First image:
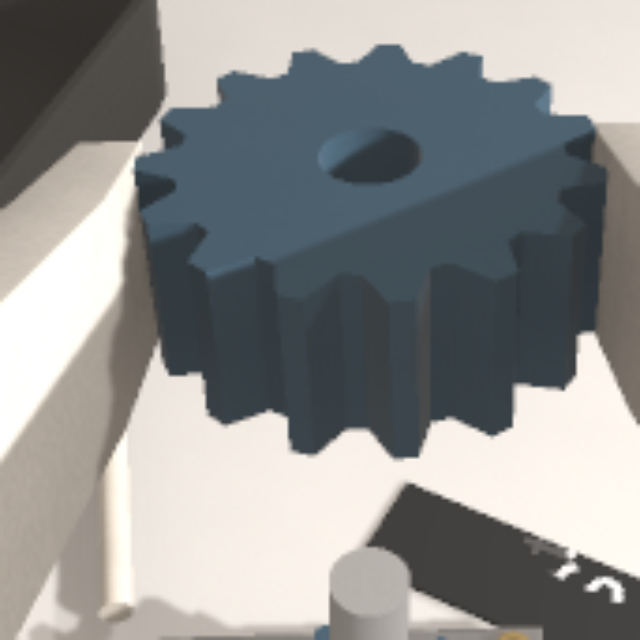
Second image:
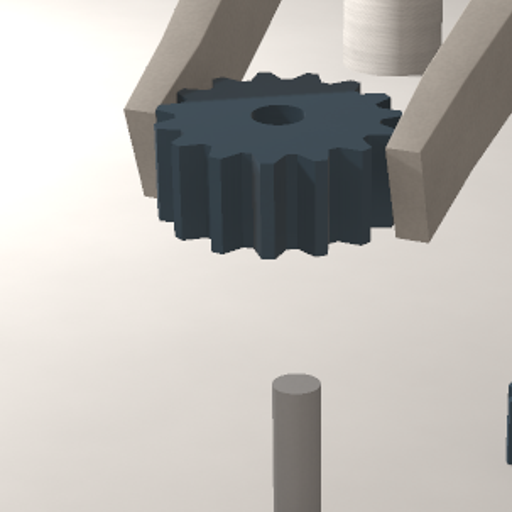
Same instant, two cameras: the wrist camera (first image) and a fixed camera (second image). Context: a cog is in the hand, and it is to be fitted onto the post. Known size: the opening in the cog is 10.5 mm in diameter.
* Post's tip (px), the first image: (369, 580)
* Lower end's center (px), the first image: (375, 302)
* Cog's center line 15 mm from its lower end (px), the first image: (371, 187)
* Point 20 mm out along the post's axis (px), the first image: (370, 475)
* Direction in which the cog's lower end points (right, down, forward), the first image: [0.03, 0.83, 0.55]
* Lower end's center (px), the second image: (279, 206)
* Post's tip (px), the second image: (296, 383)
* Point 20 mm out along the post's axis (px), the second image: (295, 293)
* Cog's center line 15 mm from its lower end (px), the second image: (278, 134)
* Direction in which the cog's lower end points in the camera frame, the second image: [-0.01, 0.90, 0.43]
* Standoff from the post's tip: 40.7 mm
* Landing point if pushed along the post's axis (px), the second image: (281, 396)
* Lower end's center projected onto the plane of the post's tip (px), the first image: (373, 535)
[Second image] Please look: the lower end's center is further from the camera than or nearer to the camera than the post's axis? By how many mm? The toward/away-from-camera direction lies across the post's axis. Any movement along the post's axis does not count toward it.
Nearer, 6.0 mm
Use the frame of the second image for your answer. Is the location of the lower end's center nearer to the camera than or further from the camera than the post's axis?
Nearer
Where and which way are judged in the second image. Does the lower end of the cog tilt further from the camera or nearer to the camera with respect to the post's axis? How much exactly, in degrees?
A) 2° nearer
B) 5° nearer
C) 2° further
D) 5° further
D
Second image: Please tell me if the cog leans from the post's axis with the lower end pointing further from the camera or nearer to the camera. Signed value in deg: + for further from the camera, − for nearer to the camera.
+5
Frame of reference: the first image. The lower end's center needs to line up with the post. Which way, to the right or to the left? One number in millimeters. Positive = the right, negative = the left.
-0.4
